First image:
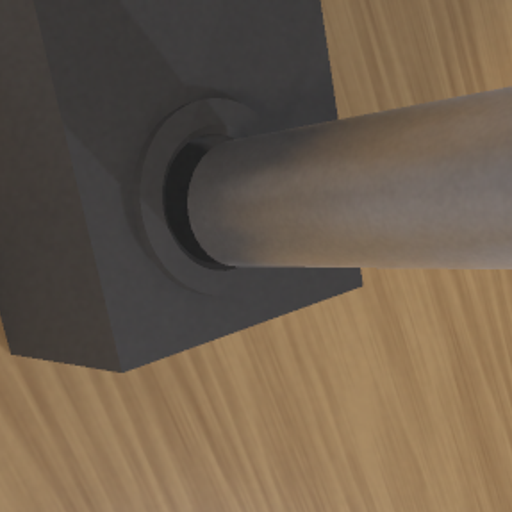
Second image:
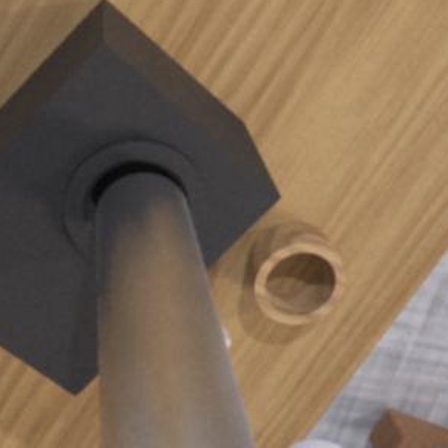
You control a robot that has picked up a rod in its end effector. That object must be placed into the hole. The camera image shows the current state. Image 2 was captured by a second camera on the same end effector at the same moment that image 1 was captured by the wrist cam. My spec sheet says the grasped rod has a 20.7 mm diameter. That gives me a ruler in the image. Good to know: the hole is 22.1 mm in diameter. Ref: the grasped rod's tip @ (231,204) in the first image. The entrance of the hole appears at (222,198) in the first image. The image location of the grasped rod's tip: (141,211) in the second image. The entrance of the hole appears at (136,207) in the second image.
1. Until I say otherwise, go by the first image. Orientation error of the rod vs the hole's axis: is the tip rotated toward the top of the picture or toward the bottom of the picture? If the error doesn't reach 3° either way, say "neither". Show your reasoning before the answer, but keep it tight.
Tip at (231,204)
50 mm back along its center line: (475,183)
If it were straight, that would be at (475,170)
The difference has a component of 12.3 px toward the bottom of the picture
At about 8.44 px/mm, that's 12.3 / 8.44 = 1.5 mm
Its rear end leans asin(1.5 / 50) = 2° that way, so its tip points toward the top of the picture
So: neither
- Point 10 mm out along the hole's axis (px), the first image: (258,193)
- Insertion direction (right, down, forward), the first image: [-0.51, -0.14, 0.85]
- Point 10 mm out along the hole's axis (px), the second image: (138,229)
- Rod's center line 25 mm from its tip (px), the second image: (150,270)
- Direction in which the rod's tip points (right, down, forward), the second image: [-0.15, -0.29, 0.95]
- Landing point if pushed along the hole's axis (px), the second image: (141,205)
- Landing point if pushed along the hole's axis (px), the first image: (221,206)
